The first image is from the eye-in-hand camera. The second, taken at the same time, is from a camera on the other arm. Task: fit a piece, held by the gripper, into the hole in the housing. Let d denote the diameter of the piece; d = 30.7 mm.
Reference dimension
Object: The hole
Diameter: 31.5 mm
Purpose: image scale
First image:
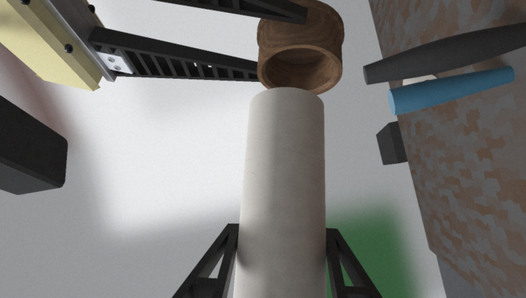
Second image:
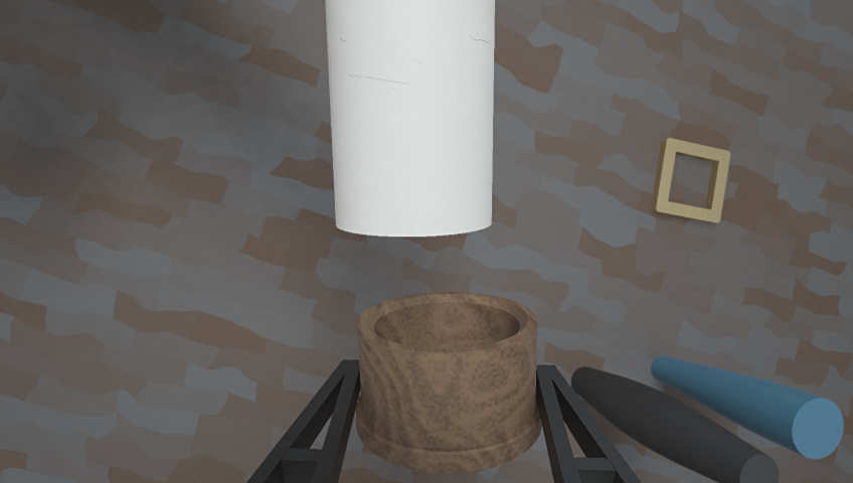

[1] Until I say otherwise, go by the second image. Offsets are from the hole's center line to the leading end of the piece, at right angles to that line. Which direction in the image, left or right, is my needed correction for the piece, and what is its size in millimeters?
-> Right, 6 mm

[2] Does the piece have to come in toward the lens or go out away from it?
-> out
